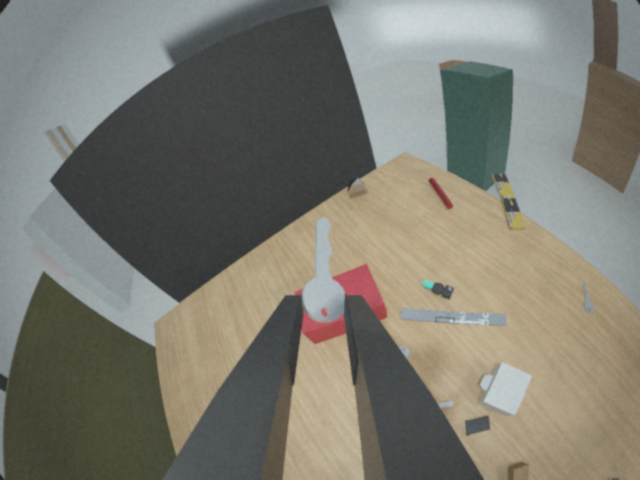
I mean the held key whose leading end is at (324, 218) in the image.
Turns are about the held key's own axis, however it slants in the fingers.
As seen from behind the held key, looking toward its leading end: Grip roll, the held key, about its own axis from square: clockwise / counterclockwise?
clockwise
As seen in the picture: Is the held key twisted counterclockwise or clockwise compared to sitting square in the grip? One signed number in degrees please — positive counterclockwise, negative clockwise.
-22
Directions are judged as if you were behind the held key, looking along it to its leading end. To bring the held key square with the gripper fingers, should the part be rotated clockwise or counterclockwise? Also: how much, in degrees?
22° counterclockwise
